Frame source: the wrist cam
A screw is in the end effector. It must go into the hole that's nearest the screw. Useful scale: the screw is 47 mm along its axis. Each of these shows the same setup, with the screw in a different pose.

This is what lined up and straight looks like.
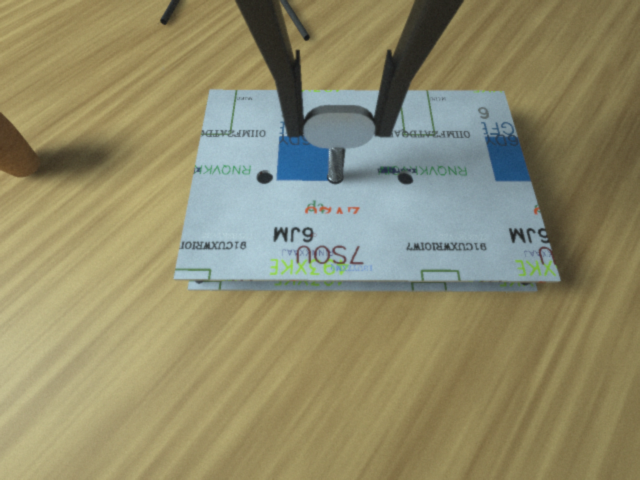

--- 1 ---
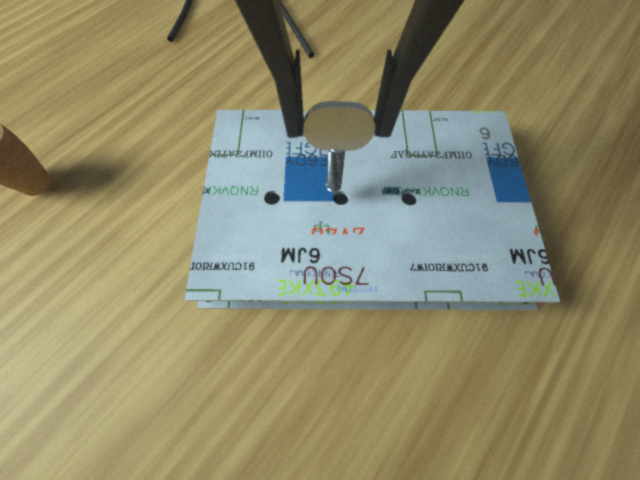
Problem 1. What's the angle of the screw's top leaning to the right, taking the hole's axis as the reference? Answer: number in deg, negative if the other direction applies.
0

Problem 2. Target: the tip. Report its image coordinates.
(333, 186)

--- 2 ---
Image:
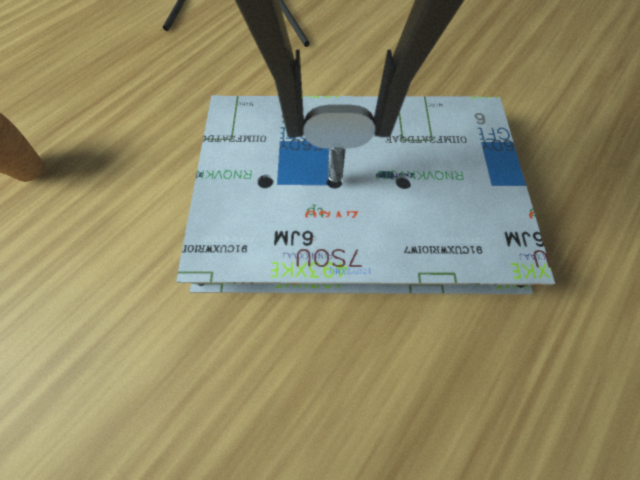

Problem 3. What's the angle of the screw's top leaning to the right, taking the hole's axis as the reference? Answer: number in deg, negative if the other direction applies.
0

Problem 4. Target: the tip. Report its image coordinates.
(335, 176)

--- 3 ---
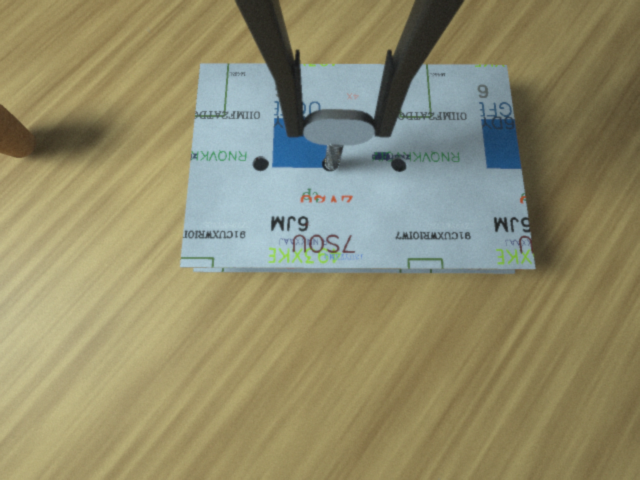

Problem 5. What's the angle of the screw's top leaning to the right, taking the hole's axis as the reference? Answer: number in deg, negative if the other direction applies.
+3

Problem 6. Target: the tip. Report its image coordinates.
(331, 163)

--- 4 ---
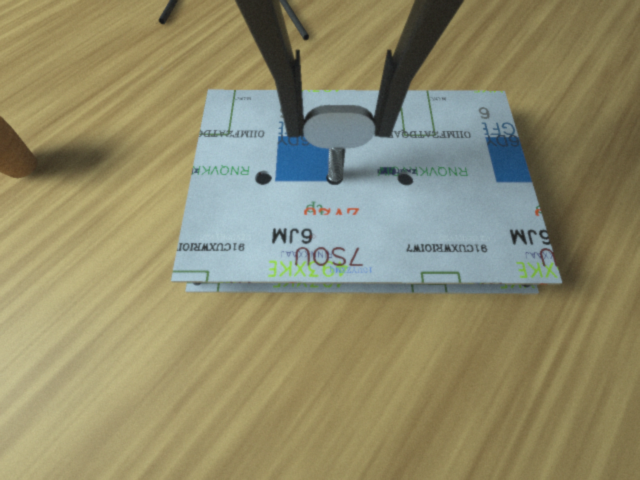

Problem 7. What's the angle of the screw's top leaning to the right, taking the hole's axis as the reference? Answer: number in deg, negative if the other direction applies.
0

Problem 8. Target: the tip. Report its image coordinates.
(335, 175)

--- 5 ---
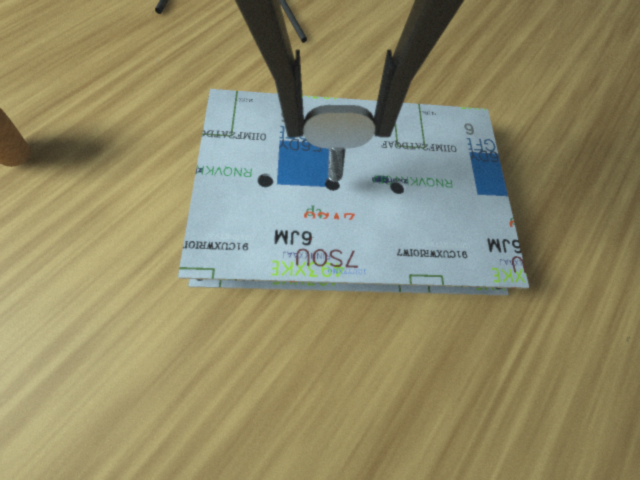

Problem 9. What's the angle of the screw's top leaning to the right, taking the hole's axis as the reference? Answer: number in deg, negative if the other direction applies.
-5

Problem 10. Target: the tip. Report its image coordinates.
(335, 175)

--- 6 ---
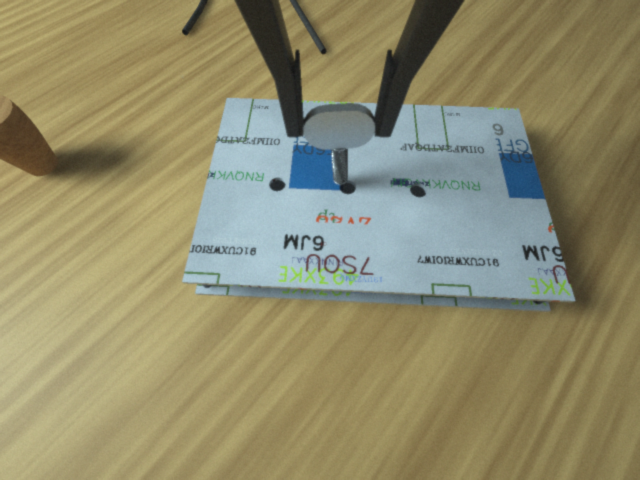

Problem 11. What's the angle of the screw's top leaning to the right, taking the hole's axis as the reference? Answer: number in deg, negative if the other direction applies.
-5

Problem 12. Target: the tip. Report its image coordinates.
(340, 179)

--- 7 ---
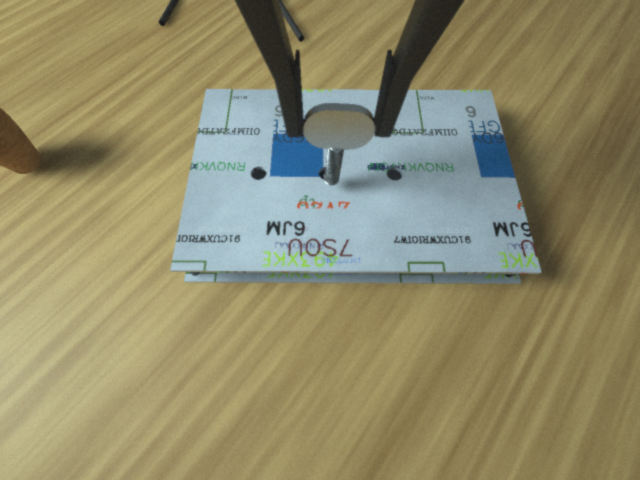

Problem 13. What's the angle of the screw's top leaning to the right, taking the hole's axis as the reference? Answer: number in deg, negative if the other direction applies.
+3

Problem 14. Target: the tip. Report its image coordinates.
(331, 180)
